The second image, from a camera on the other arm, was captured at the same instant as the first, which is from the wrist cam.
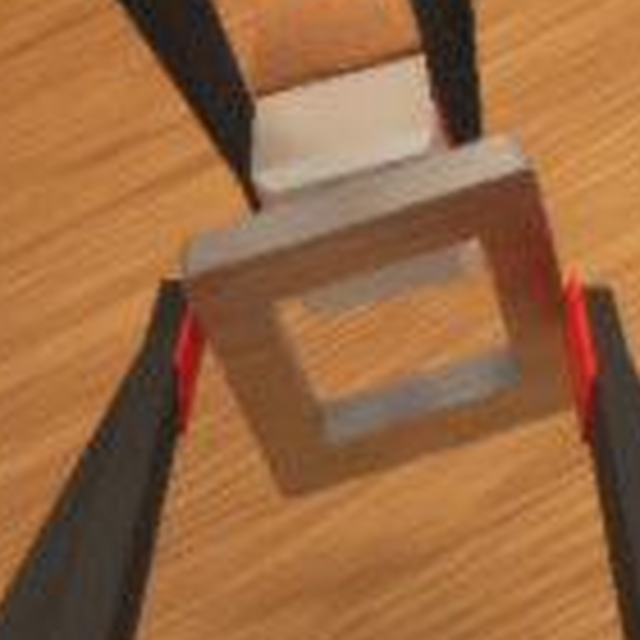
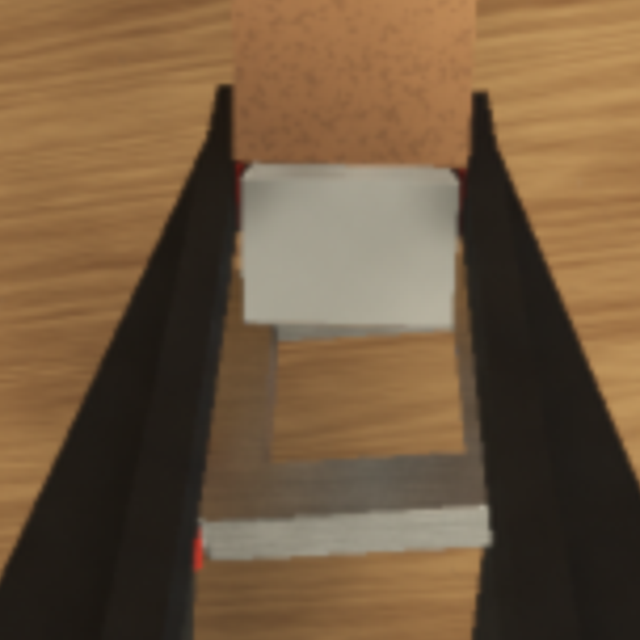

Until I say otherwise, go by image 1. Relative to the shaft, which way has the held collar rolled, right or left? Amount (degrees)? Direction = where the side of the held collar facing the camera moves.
0°

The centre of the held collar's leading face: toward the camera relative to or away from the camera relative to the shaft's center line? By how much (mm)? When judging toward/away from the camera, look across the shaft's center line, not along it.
toward, 0.7 mm

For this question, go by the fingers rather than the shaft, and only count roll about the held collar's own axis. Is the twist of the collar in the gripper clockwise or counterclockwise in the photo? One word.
counterclockwise

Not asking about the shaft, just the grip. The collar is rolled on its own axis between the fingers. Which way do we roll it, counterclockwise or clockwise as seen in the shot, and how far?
Clockwise, 15°

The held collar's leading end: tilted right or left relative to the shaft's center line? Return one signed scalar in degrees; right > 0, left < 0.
-8

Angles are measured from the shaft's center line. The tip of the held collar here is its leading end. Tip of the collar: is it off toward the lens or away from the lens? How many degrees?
Toward the lens, 6°

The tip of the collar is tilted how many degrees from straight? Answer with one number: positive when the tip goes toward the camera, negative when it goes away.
+6°

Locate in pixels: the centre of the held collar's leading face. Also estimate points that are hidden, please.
(389, 305)

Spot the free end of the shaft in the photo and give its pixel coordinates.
(369, 235)

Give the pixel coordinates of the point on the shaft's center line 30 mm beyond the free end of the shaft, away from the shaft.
(379, 398)

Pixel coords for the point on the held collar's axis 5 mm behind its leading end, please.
(398, 335)

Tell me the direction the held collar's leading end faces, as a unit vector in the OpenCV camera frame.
[-0.18, -0.54, 0.82]

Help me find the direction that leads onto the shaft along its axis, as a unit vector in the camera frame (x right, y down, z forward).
[-0.04, -0.45, 0.89]

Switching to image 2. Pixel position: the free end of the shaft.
(348, 271)

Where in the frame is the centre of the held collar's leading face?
(362, 374)

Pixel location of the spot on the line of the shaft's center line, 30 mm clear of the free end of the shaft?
(344, 464)

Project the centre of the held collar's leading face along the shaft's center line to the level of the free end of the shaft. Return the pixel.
(365, 273)

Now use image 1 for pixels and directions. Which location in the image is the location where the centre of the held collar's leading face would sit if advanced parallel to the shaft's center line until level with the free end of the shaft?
(383, 229)

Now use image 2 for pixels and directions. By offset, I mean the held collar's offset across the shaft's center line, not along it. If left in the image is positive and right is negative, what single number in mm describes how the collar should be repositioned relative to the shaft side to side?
+2.0 mm

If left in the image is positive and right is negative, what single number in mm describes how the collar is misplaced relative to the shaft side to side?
-2.0 mm
